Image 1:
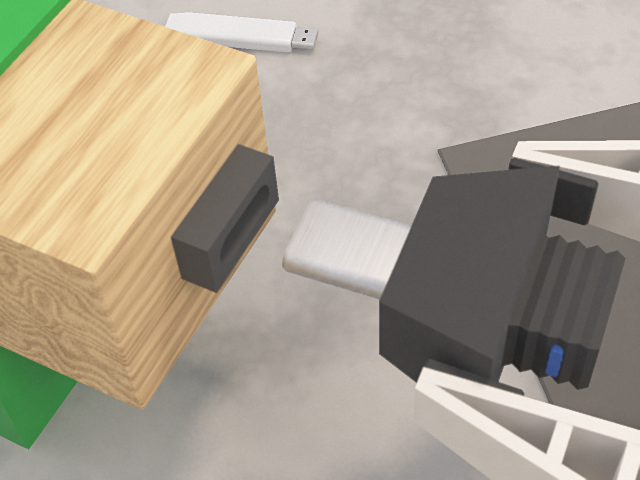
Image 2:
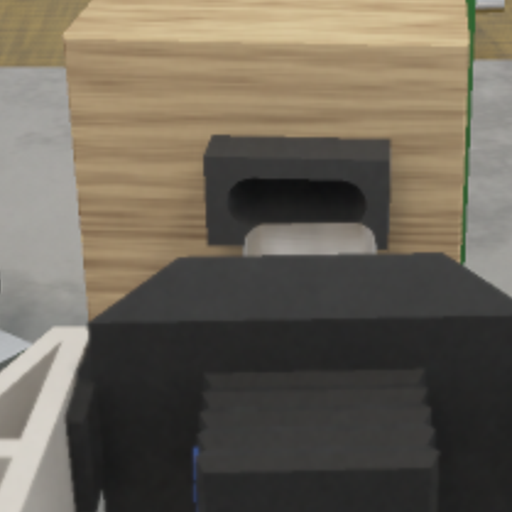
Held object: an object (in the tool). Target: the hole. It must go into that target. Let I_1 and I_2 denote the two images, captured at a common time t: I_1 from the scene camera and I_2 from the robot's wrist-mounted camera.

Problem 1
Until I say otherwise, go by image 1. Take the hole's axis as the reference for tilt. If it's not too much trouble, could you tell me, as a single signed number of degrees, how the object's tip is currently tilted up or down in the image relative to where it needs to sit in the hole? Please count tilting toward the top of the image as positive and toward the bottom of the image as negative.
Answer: -4°

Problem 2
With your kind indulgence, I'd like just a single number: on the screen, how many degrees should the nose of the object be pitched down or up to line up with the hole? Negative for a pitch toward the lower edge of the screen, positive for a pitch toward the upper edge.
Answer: +4°

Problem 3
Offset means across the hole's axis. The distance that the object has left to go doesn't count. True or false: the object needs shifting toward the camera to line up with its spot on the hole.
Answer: True

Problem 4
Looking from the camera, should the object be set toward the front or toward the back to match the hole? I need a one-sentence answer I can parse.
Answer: It should be set toward the front.

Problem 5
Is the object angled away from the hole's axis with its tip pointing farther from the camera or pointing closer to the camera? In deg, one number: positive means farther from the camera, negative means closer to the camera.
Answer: -3
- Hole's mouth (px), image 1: (245, 224)
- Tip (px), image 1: (298, 233)
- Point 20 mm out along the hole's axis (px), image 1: (341, 261)
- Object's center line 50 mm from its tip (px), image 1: (566, 311)
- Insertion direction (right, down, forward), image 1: [-0.89, -0.33, 0.32]
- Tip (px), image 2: (309, 240)
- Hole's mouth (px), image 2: (296, 204)
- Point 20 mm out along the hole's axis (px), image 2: (281, 272)
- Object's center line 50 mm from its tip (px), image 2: (316, 479)
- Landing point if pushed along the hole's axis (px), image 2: (316, 208)
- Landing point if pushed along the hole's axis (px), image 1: (252, 216)
